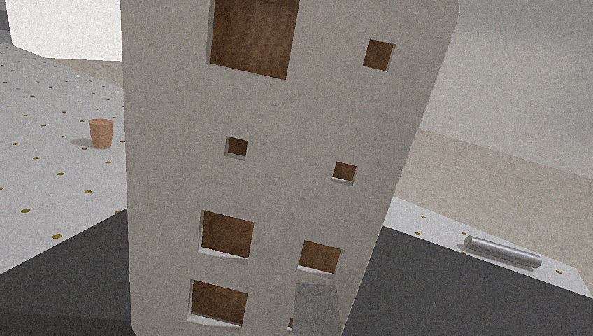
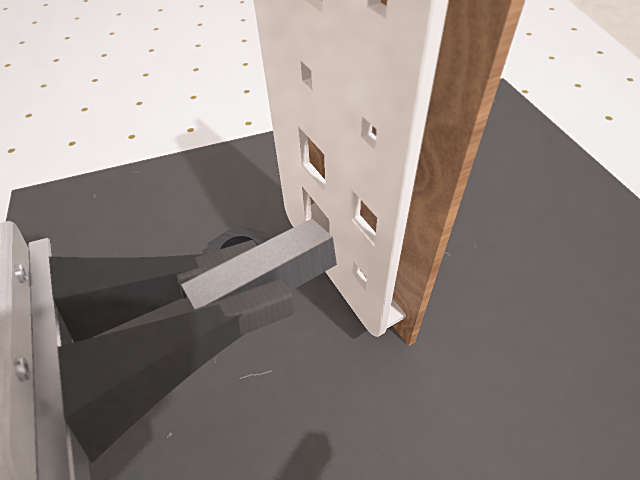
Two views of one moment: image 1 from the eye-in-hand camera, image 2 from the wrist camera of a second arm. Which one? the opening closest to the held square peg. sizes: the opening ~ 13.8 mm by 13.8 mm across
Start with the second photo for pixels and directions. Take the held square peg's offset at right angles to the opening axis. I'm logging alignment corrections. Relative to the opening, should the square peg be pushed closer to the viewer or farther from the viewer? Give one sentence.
It should be pushed closer to the viewer.

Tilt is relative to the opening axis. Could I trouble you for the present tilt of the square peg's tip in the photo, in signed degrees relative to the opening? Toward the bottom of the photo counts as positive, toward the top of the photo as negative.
-2°

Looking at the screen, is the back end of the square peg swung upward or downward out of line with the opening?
downward

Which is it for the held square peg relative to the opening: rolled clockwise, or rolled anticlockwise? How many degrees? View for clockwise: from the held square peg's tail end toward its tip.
11° anticlockwise

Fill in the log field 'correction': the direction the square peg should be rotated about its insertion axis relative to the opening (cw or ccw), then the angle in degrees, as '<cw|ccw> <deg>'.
cw 11

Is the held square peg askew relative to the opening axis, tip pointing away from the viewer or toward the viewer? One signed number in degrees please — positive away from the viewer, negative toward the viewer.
3

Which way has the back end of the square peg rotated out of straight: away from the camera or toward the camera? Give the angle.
Toward the camera, 3°

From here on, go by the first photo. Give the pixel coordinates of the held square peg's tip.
(315, 299)

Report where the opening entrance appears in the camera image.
(319, 261)

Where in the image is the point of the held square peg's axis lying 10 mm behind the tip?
(315, 327)

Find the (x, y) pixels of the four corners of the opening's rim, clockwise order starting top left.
(304, 241), (343, 250), (333, 280), (296, 271)

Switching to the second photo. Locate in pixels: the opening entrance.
(363, 218)

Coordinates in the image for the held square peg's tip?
(324, 241)

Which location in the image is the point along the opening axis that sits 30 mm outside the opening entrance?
(283, 256)

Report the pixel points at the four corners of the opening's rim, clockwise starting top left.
(352, 191), (376, 217), (373, 244), (351, 218)

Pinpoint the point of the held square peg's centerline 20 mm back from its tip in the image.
(271, 269)

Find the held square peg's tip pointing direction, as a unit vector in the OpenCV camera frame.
[0.83, -0.44, 0.34]

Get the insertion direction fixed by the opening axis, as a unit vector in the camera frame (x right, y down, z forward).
[0.86, -0.41, 0.29]

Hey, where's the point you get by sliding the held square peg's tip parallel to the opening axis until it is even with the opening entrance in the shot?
(363, 223)

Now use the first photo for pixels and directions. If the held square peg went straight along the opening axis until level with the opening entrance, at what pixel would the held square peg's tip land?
(318, 266)

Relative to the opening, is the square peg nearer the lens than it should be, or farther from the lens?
Farther

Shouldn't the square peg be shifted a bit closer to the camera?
Yes
